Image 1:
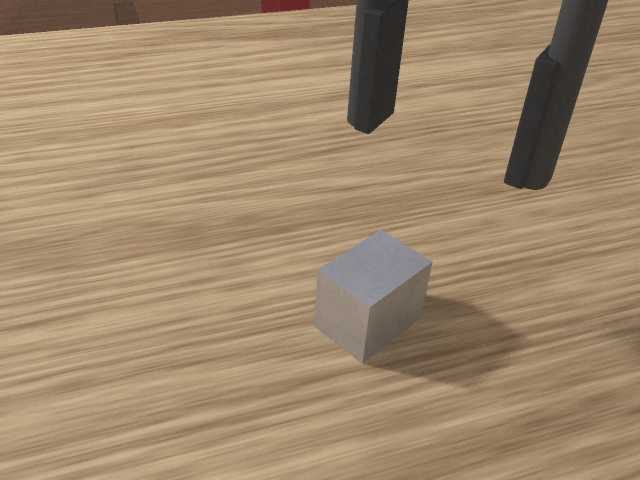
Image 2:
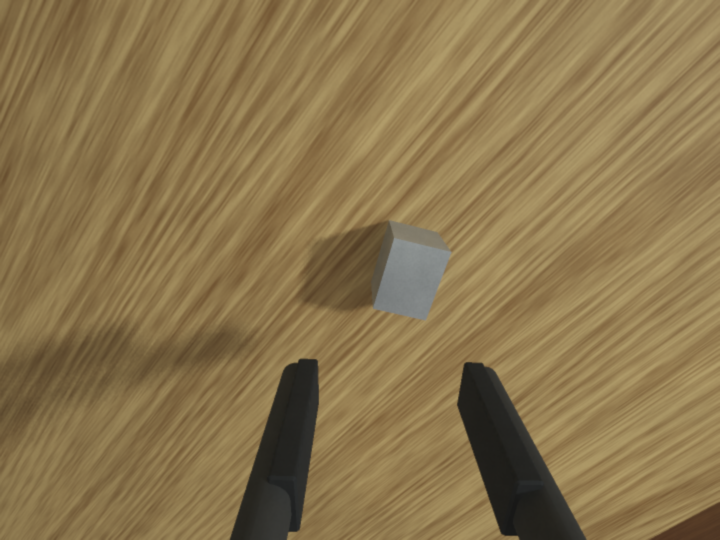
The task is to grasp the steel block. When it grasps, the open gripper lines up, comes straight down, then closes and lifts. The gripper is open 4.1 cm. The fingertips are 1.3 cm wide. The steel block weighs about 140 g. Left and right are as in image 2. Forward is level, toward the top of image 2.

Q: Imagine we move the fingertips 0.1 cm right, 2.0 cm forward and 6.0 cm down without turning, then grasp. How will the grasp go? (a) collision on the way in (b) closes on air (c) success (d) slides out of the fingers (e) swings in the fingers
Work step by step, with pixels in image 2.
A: Open fingertips: [334, 246] and [430, 249]
Their height above the table: 0.8 cm
Way in: a finger hits the steel block at [438, 282].
Answer: a
